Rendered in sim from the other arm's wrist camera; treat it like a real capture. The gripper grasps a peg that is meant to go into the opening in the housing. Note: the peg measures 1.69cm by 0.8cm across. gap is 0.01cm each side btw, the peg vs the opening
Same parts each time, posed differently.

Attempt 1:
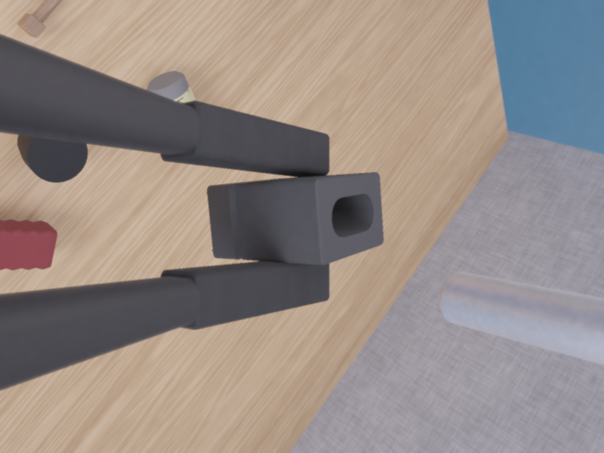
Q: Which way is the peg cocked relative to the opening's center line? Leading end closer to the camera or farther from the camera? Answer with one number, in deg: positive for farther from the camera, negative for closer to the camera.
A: 12
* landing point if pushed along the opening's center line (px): (323, 285)
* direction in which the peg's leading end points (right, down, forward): [-0.65, -0.10, 0.76]
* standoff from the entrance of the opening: 27.8 mm

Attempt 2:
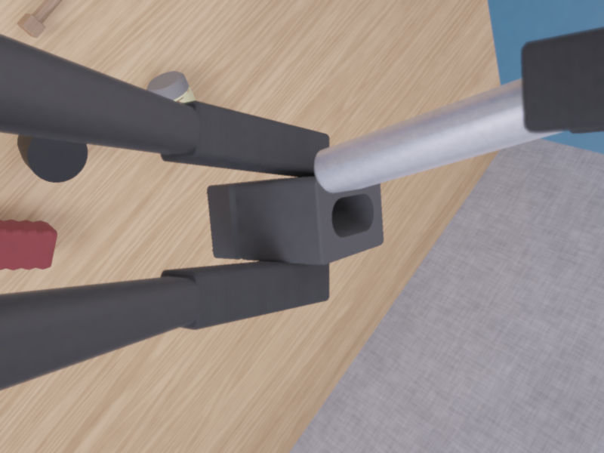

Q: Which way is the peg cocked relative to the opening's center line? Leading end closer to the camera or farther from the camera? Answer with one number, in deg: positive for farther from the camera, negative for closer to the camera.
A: 2
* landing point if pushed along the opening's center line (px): (318, 172)
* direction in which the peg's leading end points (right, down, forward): [-0.75, 0.19, 0.63]
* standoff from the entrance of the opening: 4.4 mm
